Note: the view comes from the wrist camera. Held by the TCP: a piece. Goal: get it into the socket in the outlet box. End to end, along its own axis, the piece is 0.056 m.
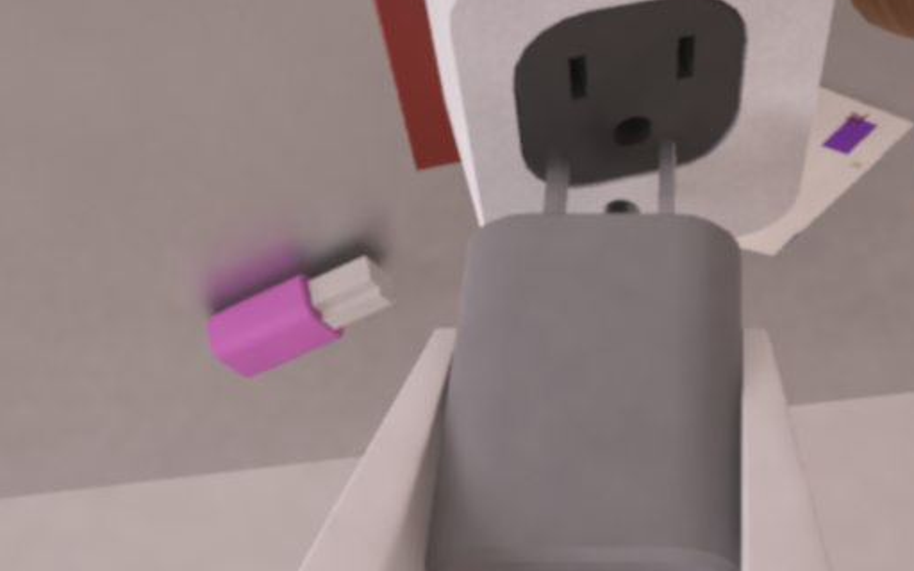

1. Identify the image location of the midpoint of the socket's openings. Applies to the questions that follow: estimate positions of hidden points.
(632, 98)

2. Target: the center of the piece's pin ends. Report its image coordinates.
(618, 178)

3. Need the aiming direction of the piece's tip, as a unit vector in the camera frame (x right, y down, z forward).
[0.00, -0.86, 0.51]

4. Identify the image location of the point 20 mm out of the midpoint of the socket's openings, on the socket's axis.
(681, 231)

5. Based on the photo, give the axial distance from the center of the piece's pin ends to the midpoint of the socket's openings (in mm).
4.9 mm

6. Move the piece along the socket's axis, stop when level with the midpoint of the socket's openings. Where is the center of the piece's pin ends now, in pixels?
(607, 147)

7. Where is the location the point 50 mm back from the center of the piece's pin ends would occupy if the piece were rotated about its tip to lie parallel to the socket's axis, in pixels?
(747, 548)

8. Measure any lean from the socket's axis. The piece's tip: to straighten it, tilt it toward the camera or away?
Toward, by 6°.

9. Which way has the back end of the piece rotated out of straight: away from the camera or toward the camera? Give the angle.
Toward the camera, 6°

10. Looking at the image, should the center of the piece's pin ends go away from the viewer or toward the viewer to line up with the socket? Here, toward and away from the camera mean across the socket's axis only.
Toward

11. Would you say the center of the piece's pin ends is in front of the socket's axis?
No

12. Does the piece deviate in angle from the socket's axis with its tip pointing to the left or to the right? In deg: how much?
Right, 17 degrees

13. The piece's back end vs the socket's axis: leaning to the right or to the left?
Left

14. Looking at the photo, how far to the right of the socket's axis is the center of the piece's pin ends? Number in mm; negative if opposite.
-4.8

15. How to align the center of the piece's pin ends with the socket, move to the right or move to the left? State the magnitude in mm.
Right, 4.8 mm

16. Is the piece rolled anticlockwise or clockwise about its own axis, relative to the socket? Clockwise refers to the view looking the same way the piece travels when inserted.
Anticlockwise

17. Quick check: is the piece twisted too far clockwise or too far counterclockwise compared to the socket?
counterclockwise
